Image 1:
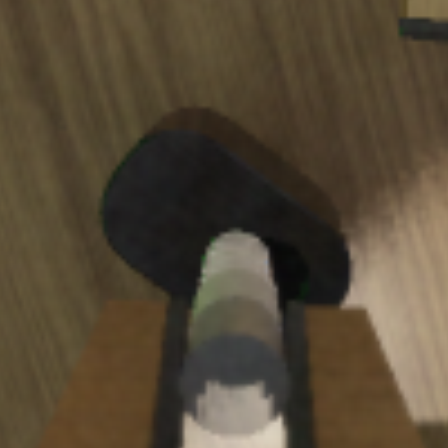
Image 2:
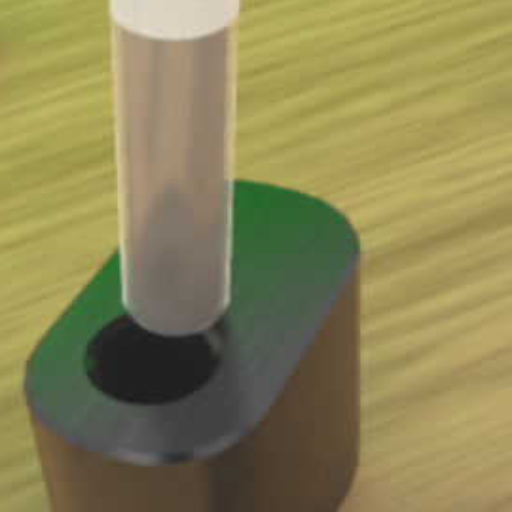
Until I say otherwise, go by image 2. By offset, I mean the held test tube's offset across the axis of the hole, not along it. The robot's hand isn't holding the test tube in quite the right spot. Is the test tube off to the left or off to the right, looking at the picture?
It's off to the right.
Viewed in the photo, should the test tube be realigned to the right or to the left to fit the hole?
Left
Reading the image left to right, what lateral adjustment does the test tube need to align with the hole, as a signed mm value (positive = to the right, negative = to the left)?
-3 mm
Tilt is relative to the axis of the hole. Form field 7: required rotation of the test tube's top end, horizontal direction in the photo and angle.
Left, 5°
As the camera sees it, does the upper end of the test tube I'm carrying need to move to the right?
No
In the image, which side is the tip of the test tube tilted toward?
Left
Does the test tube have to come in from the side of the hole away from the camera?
Yes
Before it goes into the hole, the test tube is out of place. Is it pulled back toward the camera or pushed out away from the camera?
Pushed out
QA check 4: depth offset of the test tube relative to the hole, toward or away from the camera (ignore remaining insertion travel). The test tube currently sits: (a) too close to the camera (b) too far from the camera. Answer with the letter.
b
